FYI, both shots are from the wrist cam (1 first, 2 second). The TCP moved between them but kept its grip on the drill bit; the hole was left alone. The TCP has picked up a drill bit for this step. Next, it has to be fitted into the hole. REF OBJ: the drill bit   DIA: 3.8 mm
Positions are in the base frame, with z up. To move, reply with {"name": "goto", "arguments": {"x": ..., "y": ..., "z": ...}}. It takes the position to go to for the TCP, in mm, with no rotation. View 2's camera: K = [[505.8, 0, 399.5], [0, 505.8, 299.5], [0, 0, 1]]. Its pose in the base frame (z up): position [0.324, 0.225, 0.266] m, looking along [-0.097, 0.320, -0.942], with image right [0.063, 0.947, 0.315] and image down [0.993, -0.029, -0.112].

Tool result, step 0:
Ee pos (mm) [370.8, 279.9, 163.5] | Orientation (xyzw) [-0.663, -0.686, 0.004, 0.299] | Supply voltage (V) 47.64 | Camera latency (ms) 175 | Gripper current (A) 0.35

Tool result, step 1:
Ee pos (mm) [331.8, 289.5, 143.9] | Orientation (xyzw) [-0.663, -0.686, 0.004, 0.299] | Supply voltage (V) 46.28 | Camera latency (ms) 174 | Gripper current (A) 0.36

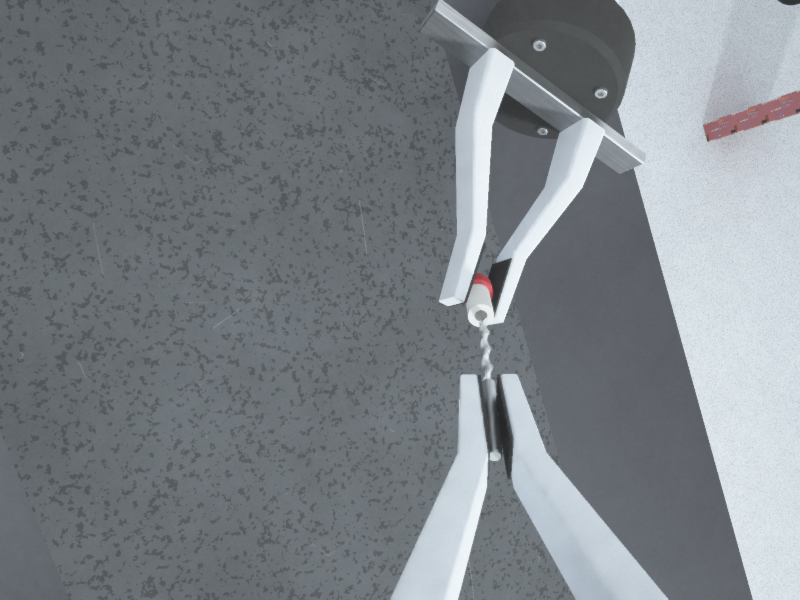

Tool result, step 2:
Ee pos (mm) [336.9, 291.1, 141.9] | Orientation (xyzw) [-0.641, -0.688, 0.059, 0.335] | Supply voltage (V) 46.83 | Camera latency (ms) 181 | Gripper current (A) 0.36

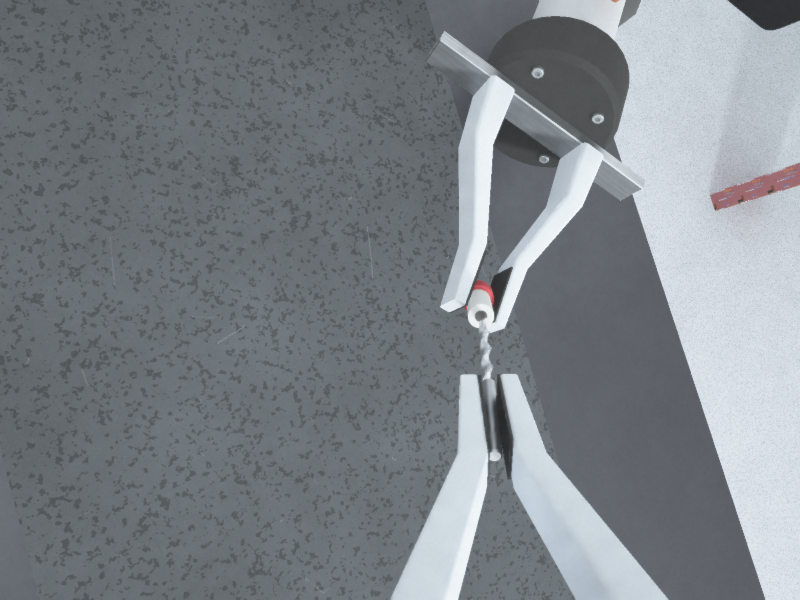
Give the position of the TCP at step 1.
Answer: [331.8, 289.5, 143.9]
